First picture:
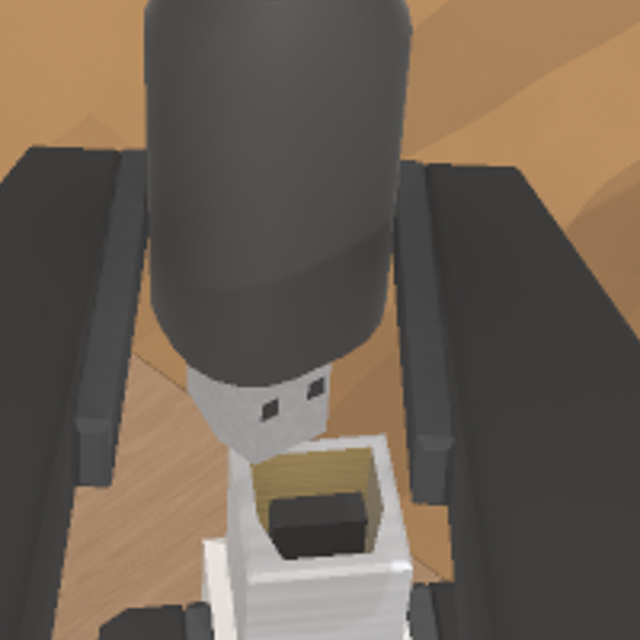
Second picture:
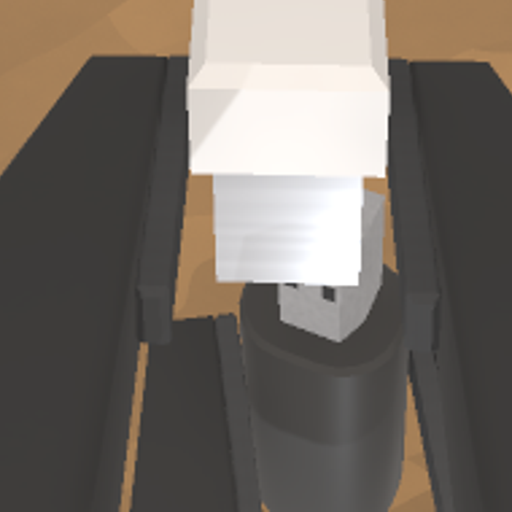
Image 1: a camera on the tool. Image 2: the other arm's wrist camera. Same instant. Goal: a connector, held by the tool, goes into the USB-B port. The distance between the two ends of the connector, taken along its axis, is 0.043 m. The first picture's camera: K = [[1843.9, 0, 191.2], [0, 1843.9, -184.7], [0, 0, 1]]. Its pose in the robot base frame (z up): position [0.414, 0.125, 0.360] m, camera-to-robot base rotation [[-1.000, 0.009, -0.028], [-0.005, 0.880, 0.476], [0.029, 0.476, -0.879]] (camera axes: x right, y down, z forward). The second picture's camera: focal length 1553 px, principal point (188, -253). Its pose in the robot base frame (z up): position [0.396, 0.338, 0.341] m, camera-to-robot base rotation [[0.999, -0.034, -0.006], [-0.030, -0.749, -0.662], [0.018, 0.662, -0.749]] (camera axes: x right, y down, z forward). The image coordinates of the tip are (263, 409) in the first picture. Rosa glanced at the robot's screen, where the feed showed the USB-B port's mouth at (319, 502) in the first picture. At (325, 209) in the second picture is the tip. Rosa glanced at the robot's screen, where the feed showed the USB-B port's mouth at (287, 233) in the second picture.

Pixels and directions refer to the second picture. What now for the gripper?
Roll the connector 23 deg clockwise, as seen from its tail end. Shift the connector 3.1 mm to the left and 5.4 mm nearer to the camera. Then guide it straight in.
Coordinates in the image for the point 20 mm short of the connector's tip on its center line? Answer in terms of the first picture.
(270, 215)
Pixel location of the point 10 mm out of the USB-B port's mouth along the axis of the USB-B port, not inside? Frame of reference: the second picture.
(287, 312)
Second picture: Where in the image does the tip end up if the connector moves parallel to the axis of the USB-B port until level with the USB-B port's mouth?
(326, 182)
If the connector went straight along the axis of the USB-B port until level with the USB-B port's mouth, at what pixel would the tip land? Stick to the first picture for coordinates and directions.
(262, 438)
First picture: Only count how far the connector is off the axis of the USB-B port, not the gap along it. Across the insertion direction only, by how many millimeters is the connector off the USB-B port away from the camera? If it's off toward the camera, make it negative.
+4.6 mm
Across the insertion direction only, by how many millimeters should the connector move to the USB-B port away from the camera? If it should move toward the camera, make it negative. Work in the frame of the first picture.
-4.6 mm
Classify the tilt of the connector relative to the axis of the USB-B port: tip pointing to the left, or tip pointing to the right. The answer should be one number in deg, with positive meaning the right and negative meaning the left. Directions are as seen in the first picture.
1
